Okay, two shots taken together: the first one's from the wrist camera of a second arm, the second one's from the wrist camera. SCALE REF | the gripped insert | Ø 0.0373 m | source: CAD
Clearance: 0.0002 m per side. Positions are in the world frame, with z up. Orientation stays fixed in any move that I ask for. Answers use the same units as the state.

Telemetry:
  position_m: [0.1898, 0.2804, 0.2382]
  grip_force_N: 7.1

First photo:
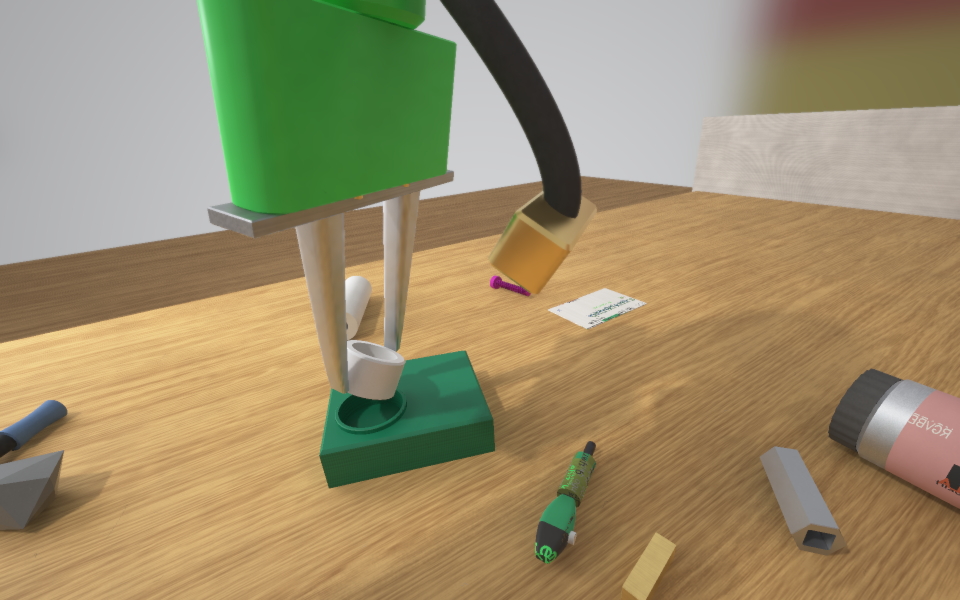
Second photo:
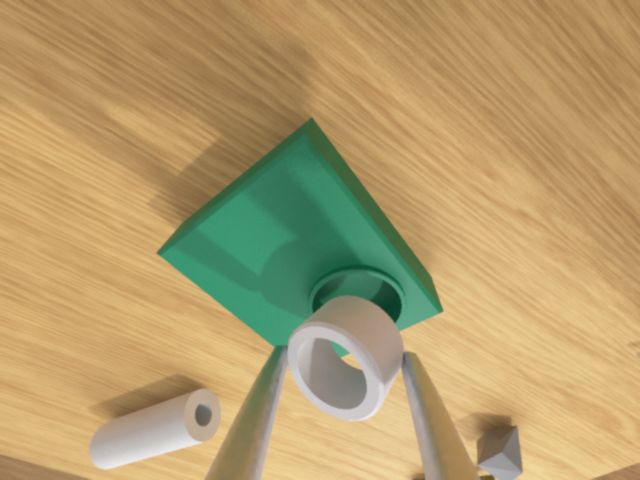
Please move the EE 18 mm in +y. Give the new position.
[0.1898, 0.2984, 0.2382]
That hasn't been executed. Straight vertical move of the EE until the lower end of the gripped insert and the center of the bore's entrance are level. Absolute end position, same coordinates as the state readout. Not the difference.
[0.1898, 0.2804, 0.2242]
